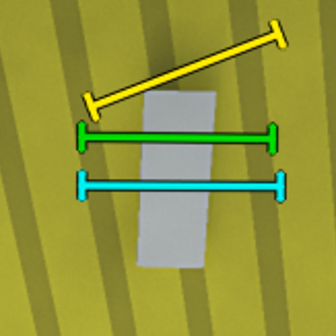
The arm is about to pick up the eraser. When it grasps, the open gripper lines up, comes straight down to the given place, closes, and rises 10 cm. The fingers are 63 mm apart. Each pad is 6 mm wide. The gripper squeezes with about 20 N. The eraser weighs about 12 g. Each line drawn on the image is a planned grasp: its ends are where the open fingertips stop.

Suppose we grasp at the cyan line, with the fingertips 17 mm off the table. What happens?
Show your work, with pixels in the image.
Open fingertips: (82, 185) and (280, 186)
Way in: clear.
Between the pads: nothing. They close 5 mm short of it.
Answer: The fingers miss it, and close on air.
